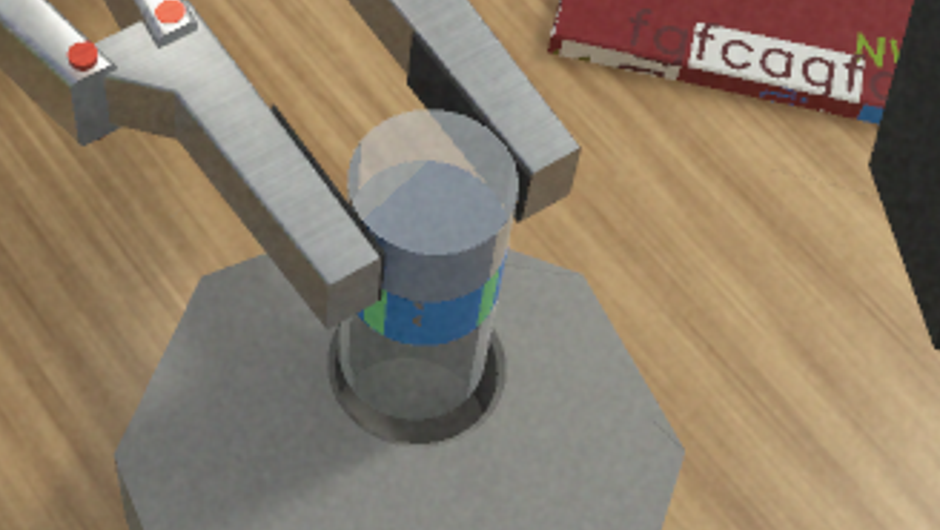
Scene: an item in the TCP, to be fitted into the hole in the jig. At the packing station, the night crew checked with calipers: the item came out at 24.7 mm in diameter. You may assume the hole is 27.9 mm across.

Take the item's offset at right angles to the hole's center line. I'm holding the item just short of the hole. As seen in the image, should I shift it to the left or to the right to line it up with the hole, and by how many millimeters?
To the right, 1.1 mm
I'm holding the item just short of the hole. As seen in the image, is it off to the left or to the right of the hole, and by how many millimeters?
To the left, 1.1 mm
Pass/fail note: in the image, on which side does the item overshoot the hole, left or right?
Left
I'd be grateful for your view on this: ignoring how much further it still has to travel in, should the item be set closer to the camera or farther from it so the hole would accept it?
closer
